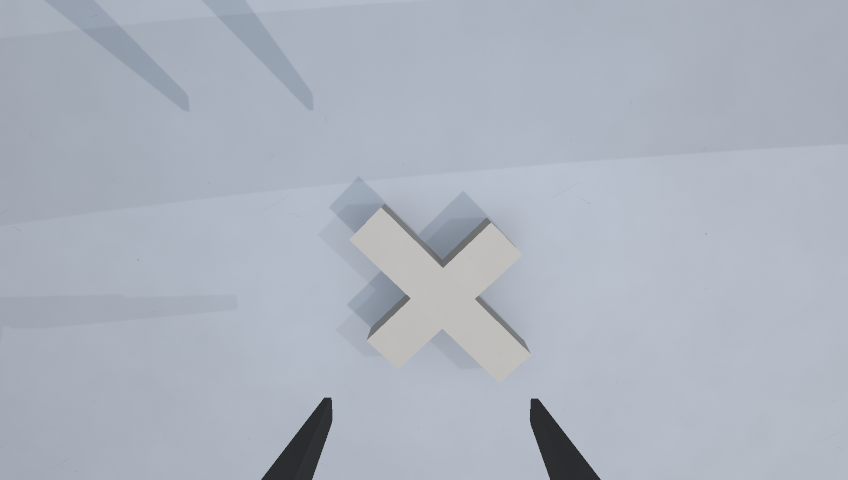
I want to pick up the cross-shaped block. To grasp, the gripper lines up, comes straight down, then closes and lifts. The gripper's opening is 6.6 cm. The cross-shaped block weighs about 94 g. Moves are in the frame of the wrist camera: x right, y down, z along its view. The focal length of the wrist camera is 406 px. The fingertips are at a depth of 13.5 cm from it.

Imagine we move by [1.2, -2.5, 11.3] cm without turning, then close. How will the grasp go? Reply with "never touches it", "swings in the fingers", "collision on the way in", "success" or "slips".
success

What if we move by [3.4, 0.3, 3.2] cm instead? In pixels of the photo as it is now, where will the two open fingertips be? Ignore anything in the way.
[431, 382] and [592, 382]

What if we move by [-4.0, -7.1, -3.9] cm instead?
[126, 177] and [403, 176]

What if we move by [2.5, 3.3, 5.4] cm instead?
[412, 431] and [554, 432]

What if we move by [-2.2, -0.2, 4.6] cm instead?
[306, 361] and [454, 362]

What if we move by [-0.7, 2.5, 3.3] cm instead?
[334, 434] and [493, 435]

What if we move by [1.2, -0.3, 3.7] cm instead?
[380, 365] and [535, 365]

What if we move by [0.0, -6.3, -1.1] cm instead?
[323, 218] and [539, 218]

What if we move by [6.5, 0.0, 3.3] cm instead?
[506, 375] and [666, 375]
